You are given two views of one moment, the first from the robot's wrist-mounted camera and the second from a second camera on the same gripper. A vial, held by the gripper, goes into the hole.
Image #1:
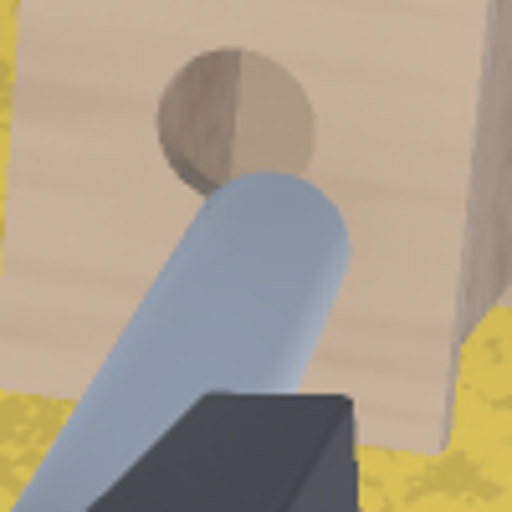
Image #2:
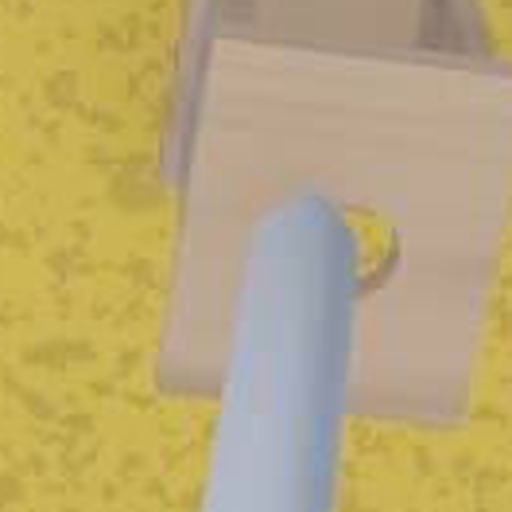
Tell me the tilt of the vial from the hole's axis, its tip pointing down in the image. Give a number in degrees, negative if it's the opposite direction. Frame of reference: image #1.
-2
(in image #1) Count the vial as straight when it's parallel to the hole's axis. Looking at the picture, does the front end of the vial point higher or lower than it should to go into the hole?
higher
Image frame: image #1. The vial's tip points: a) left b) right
a
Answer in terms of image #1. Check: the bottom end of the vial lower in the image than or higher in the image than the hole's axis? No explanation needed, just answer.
lower
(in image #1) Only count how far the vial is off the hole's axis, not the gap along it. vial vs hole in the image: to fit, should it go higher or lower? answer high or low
high
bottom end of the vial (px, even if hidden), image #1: [288, 211]
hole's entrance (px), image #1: [236, 127]
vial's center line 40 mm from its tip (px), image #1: [195, 393]
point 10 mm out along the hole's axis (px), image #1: [193, 158]
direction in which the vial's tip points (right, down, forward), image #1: [-0.11, -0.29, 0.95]
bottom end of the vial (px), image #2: [311, 202]
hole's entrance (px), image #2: [343, 252]
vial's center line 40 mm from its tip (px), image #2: [276, 451]
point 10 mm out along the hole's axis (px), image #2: [351, 311]
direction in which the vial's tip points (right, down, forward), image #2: [0.13, -0.30, 0.95]
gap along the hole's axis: 0.3 mm
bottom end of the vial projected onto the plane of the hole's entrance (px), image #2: [311, 200]
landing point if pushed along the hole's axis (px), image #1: [289, 210]
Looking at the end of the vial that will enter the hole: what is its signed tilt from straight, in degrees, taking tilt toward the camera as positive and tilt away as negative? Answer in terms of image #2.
-3°
